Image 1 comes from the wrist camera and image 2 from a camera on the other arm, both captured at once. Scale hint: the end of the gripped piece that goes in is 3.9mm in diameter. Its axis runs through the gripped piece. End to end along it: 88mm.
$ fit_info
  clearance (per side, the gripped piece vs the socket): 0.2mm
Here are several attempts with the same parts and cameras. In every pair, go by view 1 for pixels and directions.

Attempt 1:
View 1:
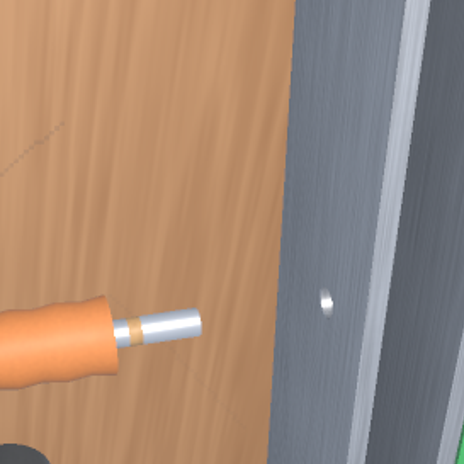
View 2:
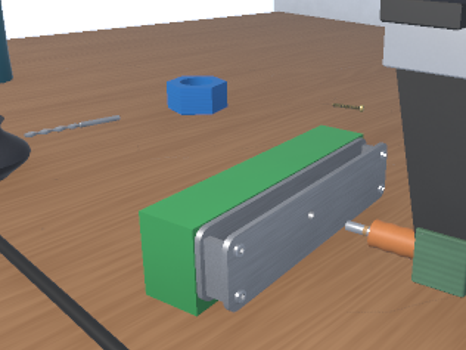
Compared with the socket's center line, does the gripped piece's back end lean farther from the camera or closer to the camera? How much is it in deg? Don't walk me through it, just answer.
0.0°
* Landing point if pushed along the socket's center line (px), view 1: x=326, y=302

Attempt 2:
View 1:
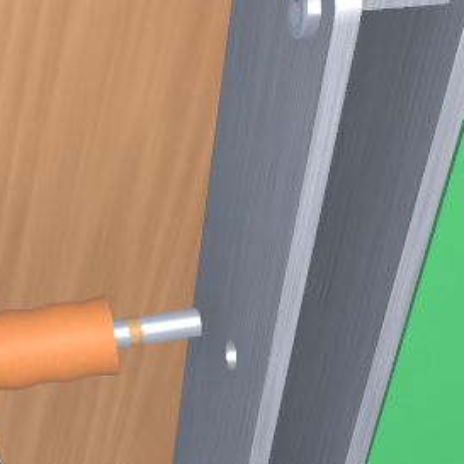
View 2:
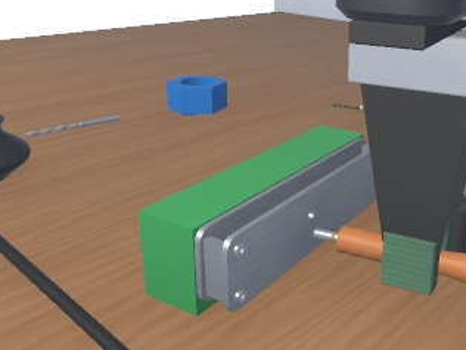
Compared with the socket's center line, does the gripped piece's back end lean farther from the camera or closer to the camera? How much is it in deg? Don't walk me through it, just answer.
Farther, 3.2°
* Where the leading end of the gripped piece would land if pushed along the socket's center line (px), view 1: x=215, y=320
